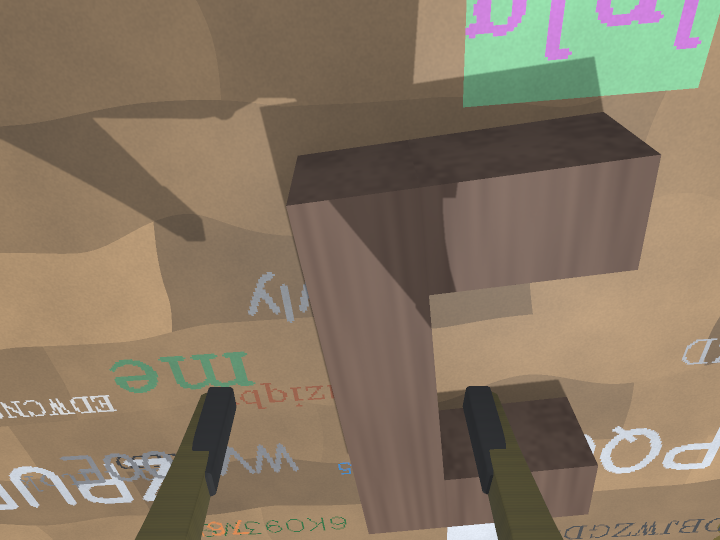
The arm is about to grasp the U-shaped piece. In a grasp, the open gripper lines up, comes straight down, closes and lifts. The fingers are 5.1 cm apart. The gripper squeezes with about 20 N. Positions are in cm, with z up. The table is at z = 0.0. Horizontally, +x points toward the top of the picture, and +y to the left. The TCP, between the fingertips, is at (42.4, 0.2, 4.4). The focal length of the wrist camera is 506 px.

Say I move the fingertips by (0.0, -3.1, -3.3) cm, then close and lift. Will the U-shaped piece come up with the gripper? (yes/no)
no

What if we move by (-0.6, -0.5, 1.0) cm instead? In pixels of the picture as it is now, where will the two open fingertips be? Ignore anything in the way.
(253, 454) and (492, 452)

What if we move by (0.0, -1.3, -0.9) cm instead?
(296, 367) and (510, 366)

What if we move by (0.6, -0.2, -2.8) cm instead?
(259, 297) and (453, 297)

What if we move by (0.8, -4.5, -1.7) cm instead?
(428, 318) and (636, 318)

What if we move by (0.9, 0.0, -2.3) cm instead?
(248, 301) and (450, 301)

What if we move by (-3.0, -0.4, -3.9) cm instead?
(283, 365) and (441, 364)

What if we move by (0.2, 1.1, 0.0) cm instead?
(182, 391) and (413, 390)

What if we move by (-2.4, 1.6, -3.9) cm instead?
(218, 352) and (381, 352)
